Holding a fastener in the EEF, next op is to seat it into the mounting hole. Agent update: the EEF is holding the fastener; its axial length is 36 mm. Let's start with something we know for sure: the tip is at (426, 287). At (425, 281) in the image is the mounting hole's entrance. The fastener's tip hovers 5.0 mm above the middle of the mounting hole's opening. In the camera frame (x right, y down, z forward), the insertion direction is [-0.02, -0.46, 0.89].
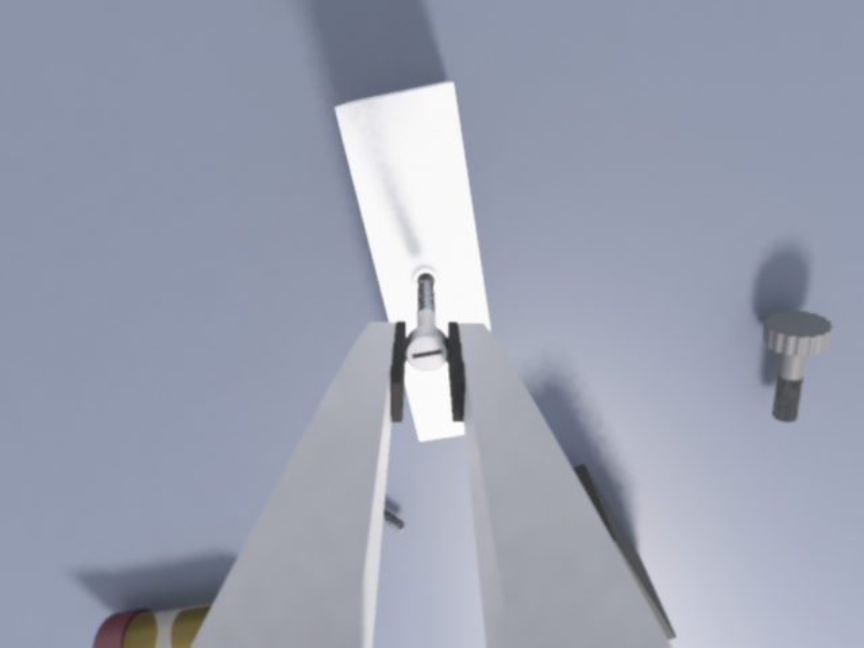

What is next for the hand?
It's lined up and straight, so guide it straight in.
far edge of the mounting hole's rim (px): (426, 289)
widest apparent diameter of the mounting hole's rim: 19 px
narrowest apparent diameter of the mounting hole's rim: 17 px
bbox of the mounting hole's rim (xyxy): [416, 272, 435, 289]
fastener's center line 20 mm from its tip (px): (426, 319)
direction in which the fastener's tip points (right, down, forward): [-0.02, -0.46, 0.89]
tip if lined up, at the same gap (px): (426, 288)
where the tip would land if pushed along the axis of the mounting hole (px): (425, 281)
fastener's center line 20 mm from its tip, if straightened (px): (426, 319)
